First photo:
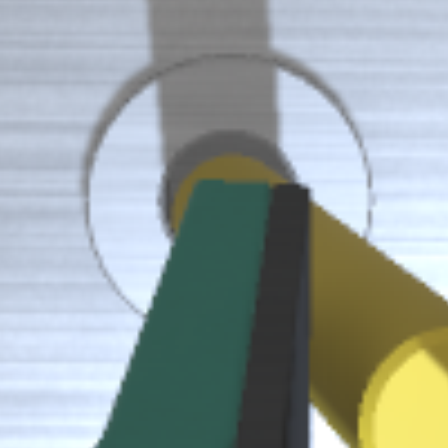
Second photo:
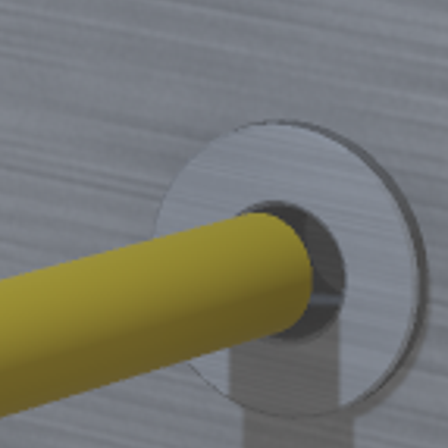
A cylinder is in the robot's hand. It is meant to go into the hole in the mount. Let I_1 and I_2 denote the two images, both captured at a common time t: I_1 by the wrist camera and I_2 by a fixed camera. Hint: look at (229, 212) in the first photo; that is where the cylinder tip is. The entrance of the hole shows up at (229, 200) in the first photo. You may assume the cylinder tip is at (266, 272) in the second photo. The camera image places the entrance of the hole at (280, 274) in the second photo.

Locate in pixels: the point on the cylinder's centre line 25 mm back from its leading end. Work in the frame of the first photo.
(276, 257)

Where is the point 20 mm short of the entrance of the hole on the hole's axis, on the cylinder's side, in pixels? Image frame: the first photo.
(229, 233)

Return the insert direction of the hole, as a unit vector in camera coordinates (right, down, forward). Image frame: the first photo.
[-0.07, 0.02, 1.00]

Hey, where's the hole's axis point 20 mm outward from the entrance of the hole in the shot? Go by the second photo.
(176, 320)

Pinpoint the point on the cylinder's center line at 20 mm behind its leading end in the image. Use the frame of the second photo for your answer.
(131, 311)

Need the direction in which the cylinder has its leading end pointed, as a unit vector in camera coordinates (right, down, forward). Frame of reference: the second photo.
[0.59, -0.24, 0.77]

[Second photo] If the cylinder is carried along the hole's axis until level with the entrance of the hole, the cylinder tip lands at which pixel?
(280, 265)

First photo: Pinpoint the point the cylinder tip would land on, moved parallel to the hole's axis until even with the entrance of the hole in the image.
(229, 208)

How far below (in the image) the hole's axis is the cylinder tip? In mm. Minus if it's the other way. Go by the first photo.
0.8

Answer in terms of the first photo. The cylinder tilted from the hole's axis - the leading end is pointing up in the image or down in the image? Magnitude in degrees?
0 degrees

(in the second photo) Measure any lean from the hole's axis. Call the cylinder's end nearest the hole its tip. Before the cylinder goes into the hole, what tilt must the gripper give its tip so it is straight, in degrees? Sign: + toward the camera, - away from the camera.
-7°

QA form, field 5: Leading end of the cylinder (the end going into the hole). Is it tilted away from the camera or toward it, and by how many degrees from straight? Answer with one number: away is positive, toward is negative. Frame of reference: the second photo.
-7°
